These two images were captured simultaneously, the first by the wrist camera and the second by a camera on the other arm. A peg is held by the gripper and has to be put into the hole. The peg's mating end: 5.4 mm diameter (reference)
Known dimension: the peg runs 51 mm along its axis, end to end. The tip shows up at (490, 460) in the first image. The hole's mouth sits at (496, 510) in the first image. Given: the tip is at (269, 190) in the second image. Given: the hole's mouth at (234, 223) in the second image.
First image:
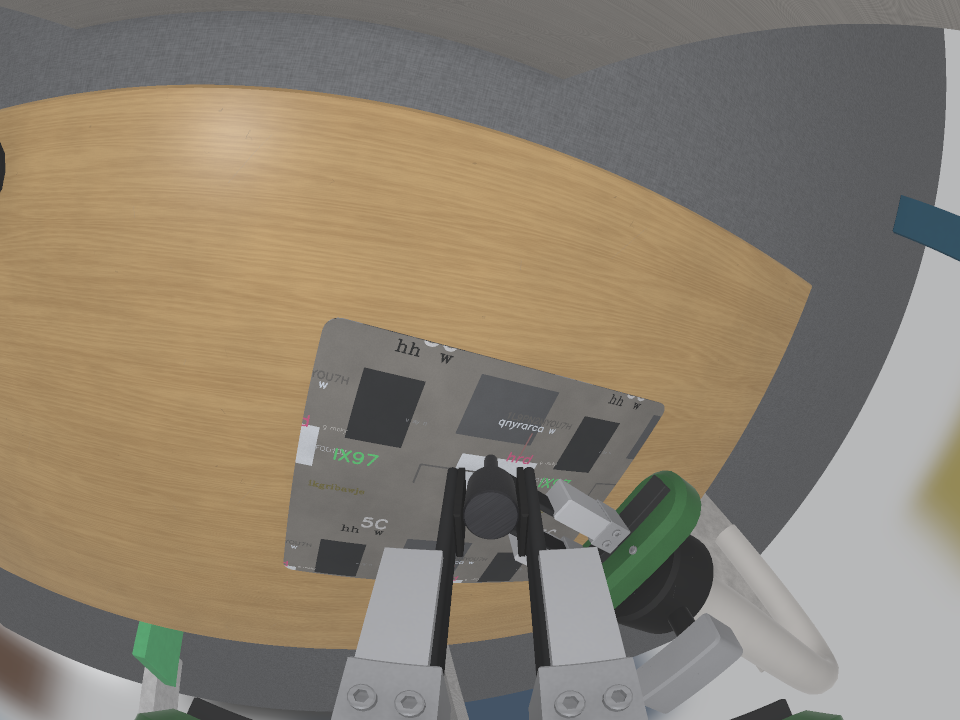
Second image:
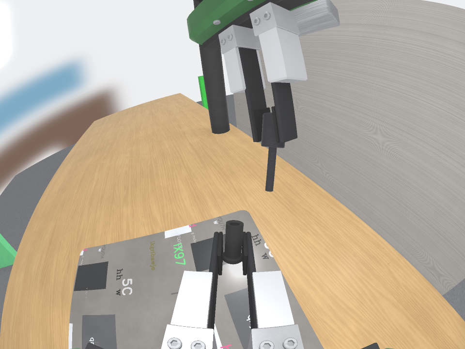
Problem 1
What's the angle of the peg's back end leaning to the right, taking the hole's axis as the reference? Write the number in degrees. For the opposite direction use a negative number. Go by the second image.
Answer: 0.5
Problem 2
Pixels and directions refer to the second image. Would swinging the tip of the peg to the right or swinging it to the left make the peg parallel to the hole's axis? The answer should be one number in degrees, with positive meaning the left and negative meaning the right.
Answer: -0.5
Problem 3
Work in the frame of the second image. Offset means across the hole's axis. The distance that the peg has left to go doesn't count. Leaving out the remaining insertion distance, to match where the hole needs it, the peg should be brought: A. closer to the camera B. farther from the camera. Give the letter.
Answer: A
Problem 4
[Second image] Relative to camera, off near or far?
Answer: Far
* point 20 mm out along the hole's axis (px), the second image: (236, 189)
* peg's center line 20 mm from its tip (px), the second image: (271, 161)
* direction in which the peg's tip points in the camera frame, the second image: [-0.06, 0.99, 0.13]
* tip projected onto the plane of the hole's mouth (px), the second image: (266, 213)
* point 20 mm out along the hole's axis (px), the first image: (496, 530)
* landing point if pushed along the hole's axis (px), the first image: (491, 449)
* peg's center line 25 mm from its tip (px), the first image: (490, 483)
